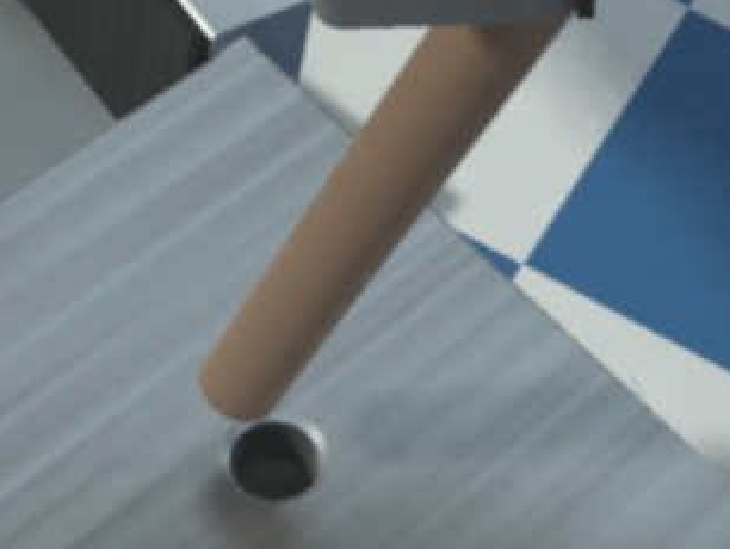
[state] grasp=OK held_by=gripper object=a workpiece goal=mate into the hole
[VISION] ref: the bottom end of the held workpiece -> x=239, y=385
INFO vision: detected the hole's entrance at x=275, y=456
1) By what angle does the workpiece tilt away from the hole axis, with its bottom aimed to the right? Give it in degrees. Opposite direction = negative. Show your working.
Bottom at x=239, y=385
20 mm back along its center line: x=401, y=158
If it were straight, that would be at x=245, y=143
The difference has a component of 157.1 px to the right
At about 23.94 px/mm, that's 157.1 / 23.94 = 6.6 mm
Its top leans asin(6.6 / 20) = 19° that way, so its bottom points to the left
Final answer: -19
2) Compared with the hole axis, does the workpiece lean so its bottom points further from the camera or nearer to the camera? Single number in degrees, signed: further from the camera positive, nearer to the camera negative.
-2
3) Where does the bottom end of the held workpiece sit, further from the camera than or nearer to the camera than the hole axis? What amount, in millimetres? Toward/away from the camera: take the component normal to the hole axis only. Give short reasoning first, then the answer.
Bottom at x=239, y=385, hole at x=275, y=456
Gap along the axis ≈ 5.6 mm
Pushed straight in, it lands at x=237, y=438
Its miss has a component of 15.7 px further from the camera
Scale that way ≈ 16.72 px/mm
Offset = 15.7 / 16.72 = 0.9 mm
Final answer: further, 0.9 mm
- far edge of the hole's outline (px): x=276, y=417
